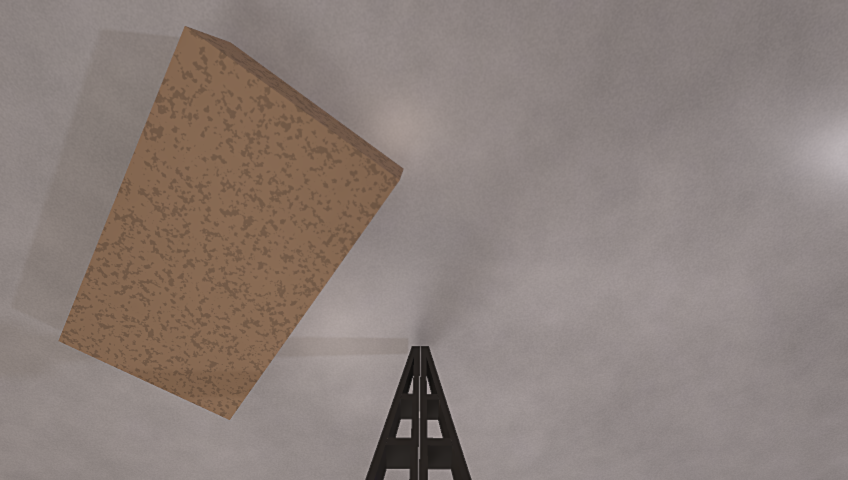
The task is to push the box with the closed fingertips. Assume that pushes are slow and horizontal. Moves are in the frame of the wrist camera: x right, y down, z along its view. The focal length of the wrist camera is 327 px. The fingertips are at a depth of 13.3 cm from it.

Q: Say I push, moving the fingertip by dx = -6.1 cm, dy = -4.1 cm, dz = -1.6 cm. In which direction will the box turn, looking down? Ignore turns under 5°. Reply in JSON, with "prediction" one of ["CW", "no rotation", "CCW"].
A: {"prediction": "no rotation"}
